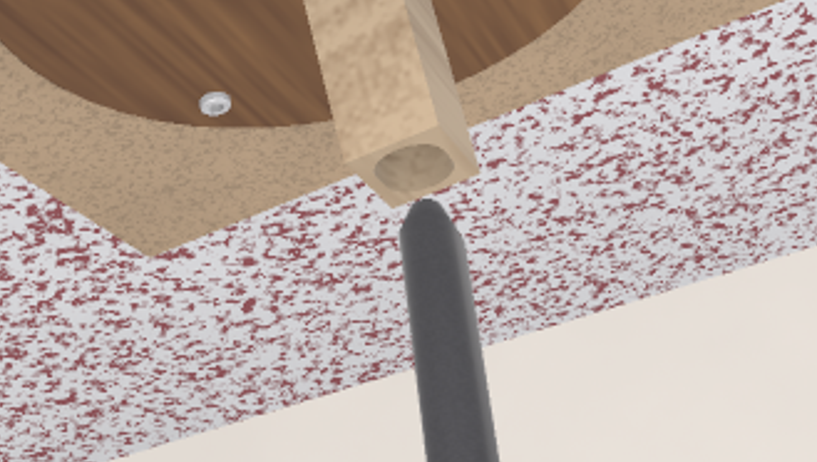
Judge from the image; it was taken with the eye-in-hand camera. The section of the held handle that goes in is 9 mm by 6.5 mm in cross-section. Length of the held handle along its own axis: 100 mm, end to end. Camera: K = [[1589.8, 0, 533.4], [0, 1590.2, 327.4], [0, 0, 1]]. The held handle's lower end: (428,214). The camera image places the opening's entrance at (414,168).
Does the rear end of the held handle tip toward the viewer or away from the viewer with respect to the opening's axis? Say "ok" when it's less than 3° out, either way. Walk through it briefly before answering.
If it were straight, the held handle would be seen about 63° from end-on
It's seen about 46° from end-on
Its rear end leans 63 - 46 = 17° toward the viewer, so its leading end points away from the viewer
=> toward

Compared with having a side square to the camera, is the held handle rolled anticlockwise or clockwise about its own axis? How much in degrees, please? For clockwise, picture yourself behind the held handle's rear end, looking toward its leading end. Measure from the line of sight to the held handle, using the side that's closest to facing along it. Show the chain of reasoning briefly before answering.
Across its leading end, its midline runs from (413,220) to (444,208)
Square to the camera, that would run from (411,217) to (445,212)
So it's rolled about 19° anticlockwise
=> 19° anticlockwise

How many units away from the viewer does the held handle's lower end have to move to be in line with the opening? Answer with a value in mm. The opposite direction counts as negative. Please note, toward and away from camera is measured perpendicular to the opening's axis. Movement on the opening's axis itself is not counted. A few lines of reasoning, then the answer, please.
Leading end at (428,214), opening at (414,168)
Gap along the axis ≈ 8.6 mm
Pushed straight in, it lands at (411,150)
Its miss has a component of 18.3 px toward the viewer
Scale that way ≈ 4.14 px/mm
Offset = 18.3 / 4.14 = 4.4 mm
=> 4.4

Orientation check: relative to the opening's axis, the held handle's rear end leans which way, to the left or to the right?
left

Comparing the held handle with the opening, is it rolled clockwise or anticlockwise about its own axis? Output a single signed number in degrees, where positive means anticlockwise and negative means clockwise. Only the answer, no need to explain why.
0
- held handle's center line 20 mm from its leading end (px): (447,350)
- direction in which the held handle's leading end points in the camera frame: [-0.14, -0.76, 0.63]
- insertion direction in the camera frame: [-0.26, -0.89, 0.37]
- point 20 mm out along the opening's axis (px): (454,318)
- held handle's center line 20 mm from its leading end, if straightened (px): (471,373)
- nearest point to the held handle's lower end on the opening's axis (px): (431,231)
